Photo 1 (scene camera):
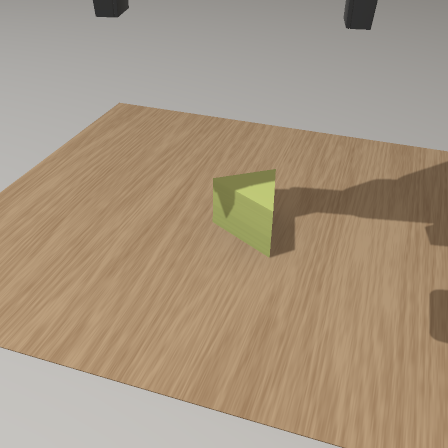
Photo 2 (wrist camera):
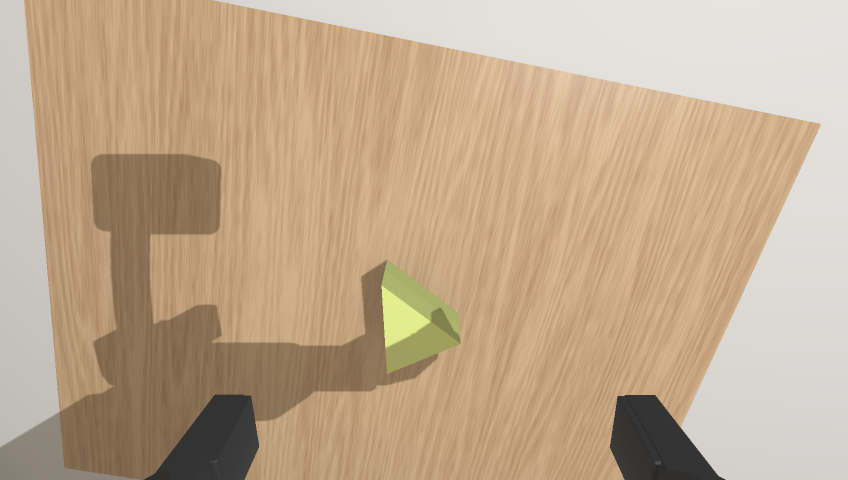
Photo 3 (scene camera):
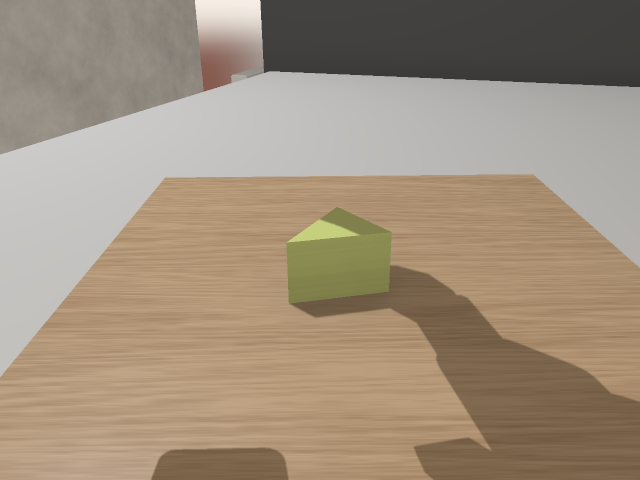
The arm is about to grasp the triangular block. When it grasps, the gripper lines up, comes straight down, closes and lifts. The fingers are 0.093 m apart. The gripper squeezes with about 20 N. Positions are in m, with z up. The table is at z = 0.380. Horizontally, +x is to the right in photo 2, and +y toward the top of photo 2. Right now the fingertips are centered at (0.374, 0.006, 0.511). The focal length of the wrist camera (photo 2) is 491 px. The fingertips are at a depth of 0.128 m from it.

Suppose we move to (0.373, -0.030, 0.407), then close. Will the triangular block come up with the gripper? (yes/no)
yes
